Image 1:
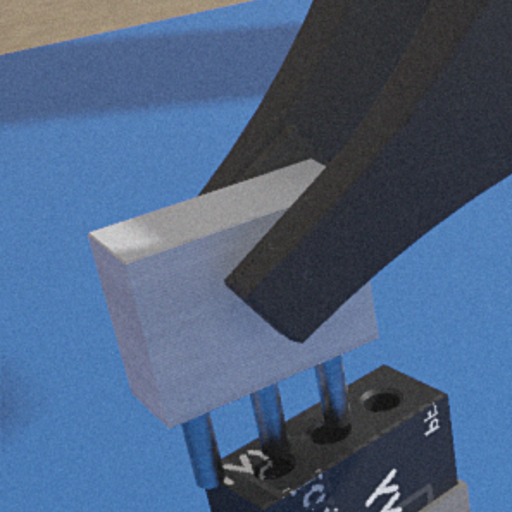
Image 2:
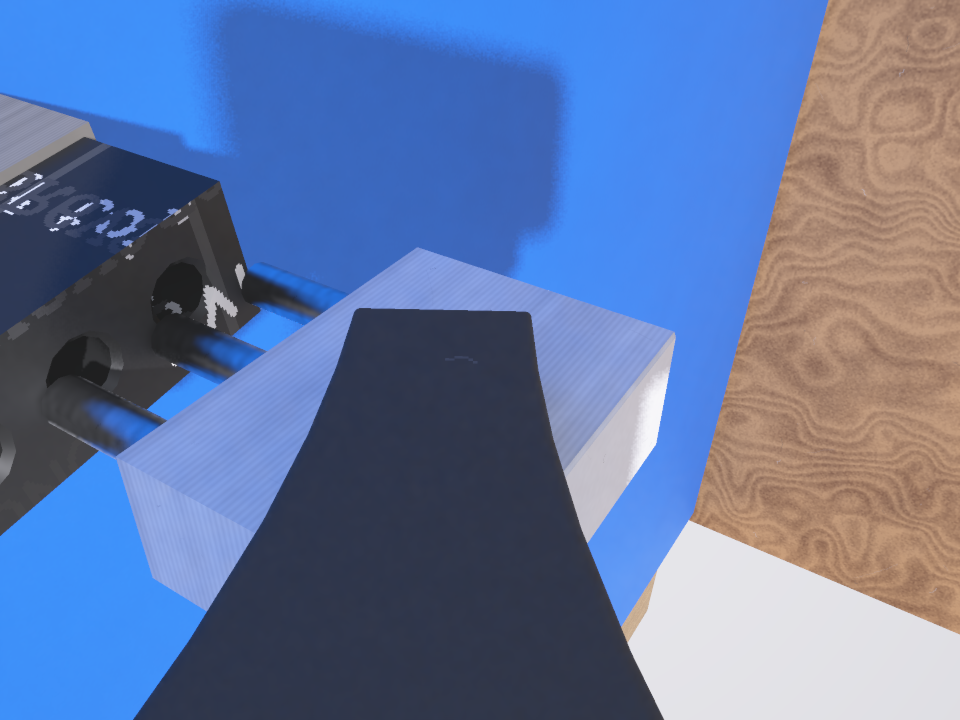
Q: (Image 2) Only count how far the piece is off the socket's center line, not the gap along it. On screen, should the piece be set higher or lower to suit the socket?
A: lower

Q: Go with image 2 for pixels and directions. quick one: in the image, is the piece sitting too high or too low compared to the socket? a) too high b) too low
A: a

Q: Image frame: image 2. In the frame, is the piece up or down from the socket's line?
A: It's up from the line in the frame.

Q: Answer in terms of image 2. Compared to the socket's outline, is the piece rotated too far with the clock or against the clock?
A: with

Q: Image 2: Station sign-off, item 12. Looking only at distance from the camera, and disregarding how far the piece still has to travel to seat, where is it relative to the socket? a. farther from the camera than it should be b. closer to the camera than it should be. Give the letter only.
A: a
